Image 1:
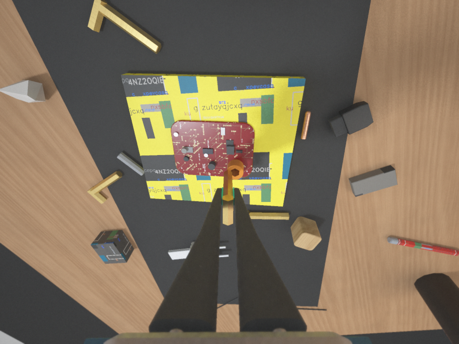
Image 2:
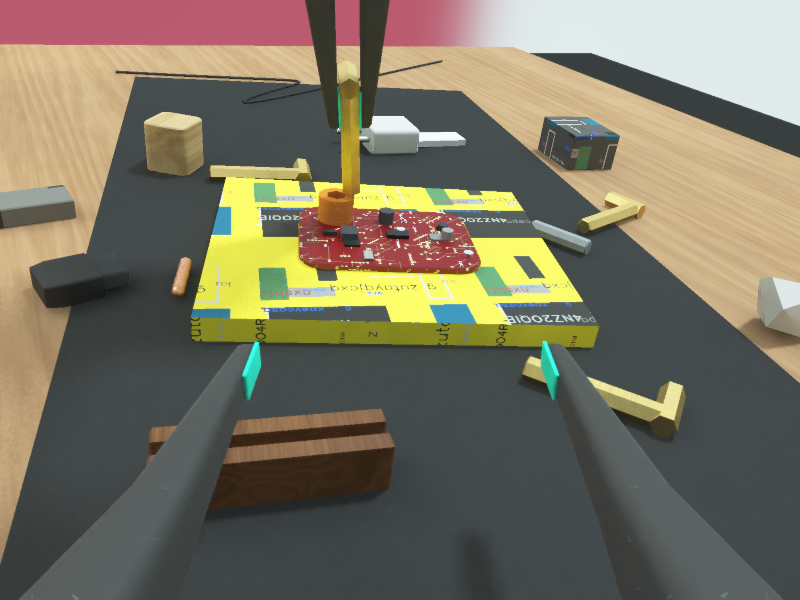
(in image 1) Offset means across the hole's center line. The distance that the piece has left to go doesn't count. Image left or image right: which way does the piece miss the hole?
Image left
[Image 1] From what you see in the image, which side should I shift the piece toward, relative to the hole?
The right
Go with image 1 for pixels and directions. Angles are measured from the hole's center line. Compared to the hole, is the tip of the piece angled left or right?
Left.
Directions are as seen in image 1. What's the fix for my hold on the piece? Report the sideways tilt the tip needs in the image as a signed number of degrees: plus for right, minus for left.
5°
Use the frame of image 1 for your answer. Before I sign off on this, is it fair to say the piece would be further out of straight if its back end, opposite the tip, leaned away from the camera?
No
